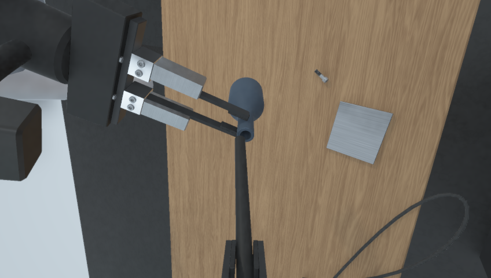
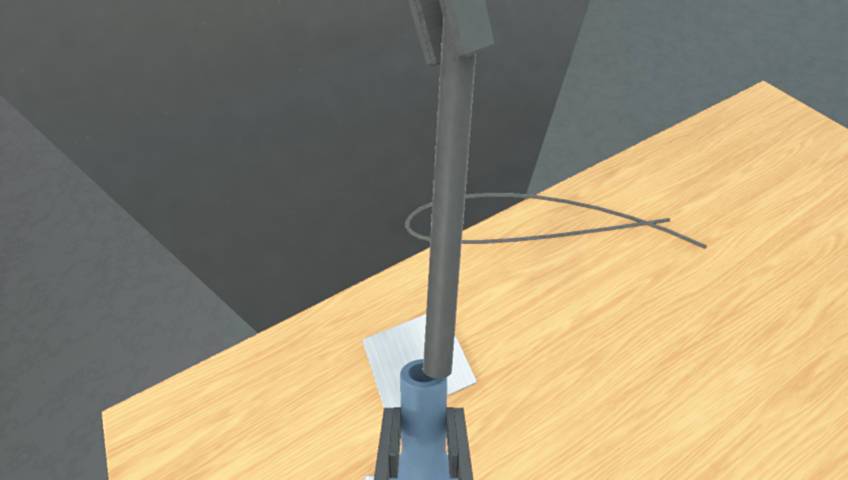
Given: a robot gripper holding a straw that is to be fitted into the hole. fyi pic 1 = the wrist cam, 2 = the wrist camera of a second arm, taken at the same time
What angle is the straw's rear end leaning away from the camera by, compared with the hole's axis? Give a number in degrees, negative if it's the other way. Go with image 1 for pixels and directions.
5

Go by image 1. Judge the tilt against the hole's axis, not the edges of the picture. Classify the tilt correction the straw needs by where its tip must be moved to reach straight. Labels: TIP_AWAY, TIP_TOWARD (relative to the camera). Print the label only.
TIP_AWAY
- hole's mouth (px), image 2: (423, 372)

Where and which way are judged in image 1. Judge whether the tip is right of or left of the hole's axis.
left

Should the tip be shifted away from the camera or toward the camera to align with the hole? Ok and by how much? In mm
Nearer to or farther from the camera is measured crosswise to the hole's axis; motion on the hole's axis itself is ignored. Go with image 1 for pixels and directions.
2.5 mm toward

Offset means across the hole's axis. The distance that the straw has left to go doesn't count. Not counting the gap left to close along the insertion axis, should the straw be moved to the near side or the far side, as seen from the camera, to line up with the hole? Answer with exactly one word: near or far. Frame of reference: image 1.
near
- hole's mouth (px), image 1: (245, 135)
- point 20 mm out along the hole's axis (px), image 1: (245, 149)
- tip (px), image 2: (437, 370)
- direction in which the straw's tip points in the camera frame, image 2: [-0.05, 0.98, 0.19]
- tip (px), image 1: (239, 139)
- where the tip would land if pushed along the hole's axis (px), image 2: (437, 379)
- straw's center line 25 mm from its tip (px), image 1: (240, 159)

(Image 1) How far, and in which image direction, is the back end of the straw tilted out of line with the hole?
3° to the right

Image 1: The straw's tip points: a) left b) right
a
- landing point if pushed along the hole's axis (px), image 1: (240, 137)

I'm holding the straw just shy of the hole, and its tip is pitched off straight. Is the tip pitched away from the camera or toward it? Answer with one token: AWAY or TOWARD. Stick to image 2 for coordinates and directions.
TOWARD
